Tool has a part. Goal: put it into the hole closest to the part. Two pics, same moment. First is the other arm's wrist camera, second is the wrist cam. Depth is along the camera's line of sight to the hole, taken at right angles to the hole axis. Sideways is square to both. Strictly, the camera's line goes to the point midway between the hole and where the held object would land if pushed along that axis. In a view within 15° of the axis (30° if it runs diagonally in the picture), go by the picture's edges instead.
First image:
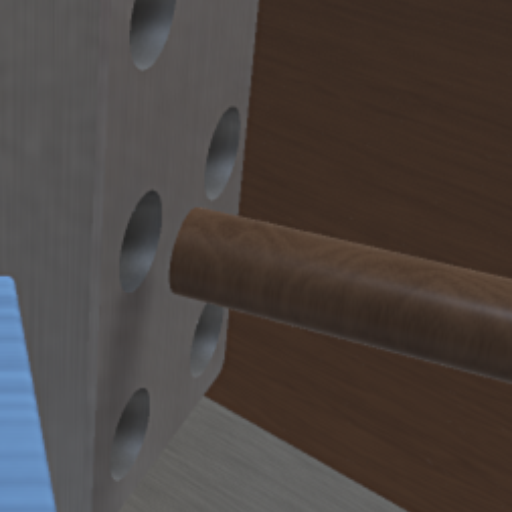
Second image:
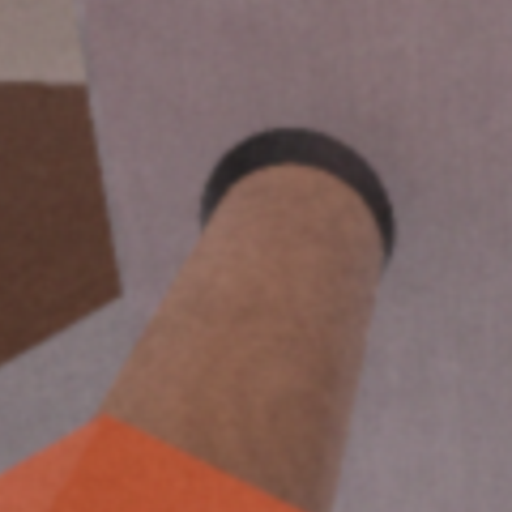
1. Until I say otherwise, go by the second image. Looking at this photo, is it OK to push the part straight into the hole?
Yes. It's lined up and straight, so push it straight in.
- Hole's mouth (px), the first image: (141, 242)
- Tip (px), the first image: (187, 250)
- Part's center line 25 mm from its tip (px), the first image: (298, 278)
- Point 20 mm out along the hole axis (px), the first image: (226, 263)
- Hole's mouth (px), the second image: (297, 227)
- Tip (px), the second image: (296, 253)
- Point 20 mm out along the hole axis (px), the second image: (277, 279)
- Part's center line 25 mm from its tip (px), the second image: (267, 326)
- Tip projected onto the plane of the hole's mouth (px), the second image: (305, 227)
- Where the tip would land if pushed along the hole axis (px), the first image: (143, 240)
